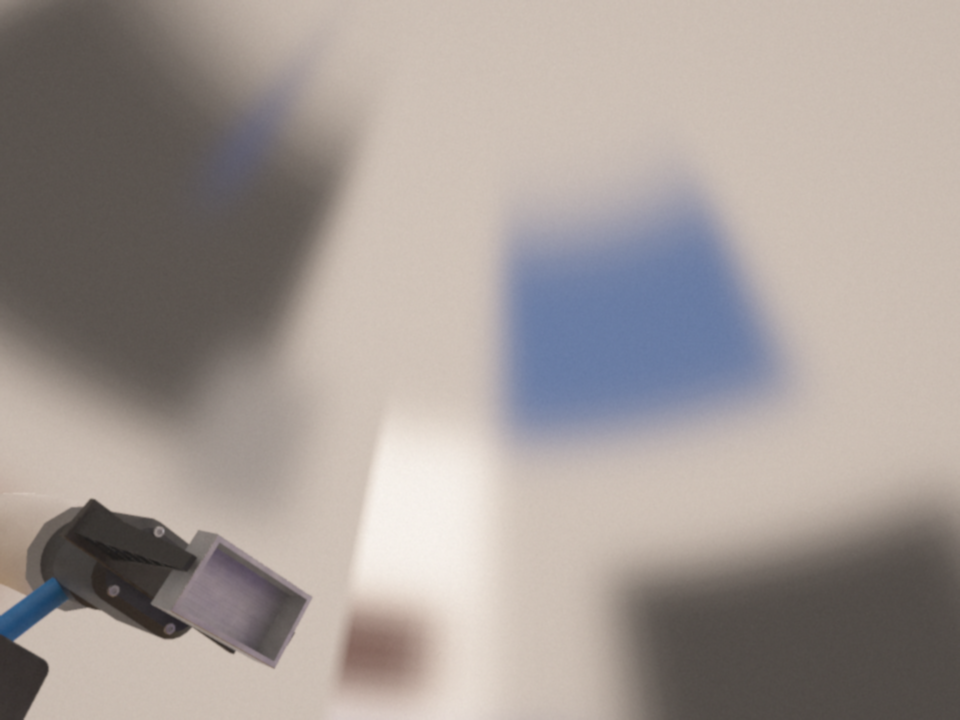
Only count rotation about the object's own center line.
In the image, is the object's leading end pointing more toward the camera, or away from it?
Toward
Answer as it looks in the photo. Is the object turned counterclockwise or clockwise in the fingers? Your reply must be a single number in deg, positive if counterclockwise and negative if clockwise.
5
